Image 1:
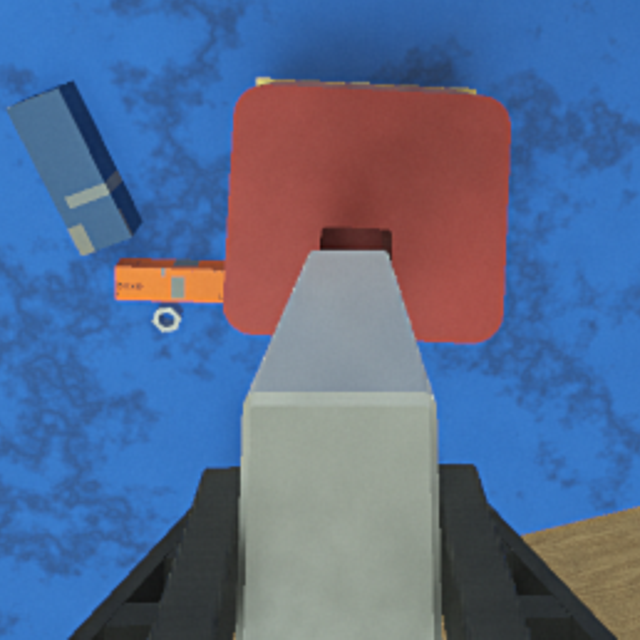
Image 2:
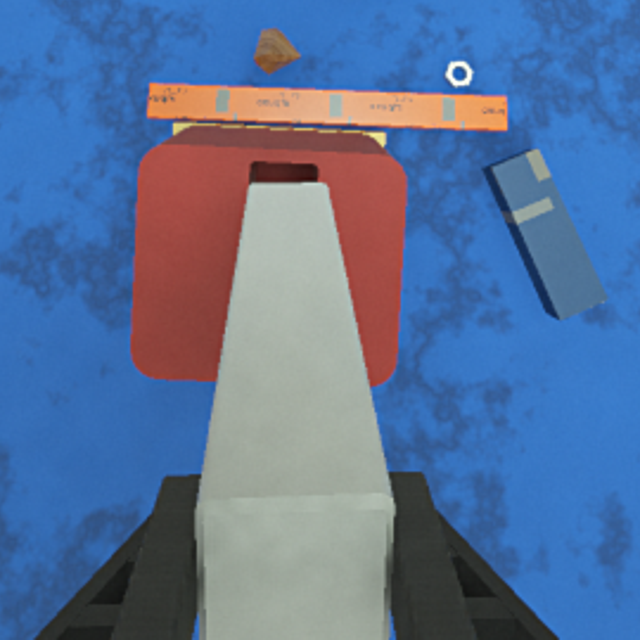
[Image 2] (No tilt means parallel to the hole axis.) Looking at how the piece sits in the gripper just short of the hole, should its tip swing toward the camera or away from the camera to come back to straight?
Its tip should swing 8.1° away from the camera.
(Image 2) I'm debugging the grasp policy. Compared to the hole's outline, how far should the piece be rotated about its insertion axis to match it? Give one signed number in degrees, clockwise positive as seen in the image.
2.8°
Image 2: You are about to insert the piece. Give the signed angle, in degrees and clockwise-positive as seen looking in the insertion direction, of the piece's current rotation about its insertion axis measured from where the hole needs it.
-2.8°
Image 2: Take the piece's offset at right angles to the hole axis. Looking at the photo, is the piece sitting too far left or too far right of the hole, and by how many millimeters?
Too far right, 2.7 mm
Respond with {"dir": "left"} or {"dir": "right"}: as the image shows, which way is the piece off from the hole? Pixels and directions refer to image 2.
{"dir": "right"}
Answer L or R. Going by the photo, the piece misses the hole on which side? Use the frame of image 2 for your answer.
R
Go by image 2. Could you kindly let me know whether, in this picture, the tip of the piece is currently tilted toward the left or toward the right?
The tip is tilted toward the left.
